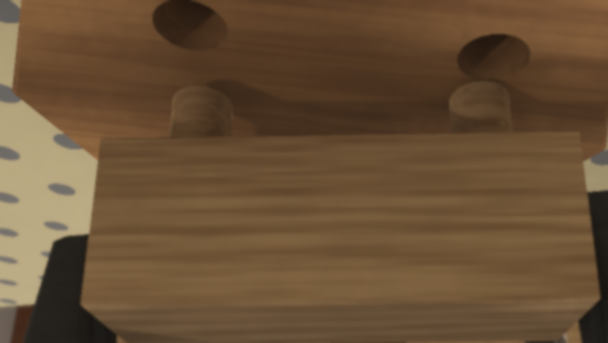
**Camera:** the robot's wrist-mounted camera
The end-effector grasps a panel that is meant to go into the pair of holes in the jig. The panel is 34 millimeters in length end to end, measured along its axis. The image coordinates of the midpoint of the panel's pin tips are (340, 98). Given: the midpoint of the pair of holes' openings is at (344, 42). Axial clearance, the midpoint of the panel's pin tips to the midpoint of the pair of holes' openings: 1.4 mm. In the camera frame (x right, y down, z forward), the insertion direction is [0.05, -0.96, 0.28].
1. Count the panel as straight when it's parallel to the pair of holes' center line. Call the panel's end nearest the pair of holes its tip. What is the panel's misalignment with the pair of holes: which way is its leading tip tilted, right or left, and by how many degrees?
Left, 3 degrees

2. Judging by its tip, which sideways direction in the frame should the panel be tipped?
Right

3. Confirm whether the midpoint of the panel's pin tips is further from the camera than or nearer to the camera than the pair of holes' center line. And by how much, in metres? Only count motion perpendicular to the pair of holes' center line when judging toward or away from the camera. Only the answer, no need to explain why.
further, 0.0103 m

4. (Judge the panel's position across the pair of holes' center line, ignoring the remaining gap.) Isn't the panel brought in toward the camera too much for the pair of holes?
No

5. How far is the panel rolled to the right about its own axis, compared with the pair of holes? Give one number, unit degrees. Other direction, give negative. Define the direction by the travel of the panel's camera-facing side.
-7

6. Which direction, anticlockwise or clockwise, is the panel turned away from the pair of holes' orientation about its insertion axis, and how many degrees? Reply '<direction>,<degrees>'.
anticlockwise,7

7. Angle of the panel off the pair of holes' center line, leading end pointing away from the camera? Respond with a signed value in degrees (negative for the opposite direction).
1
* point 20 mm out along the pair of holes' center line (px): (336, 181)
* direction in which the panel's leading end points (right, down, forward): [0.00, -0.95, 0.30]
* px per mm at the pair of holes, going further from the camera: 5.1
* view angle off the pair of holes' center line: 52°
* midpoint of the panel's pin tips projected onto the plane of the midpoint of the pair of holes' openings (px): (340, 90)
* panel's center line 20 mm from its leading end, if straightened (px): (332, 226)
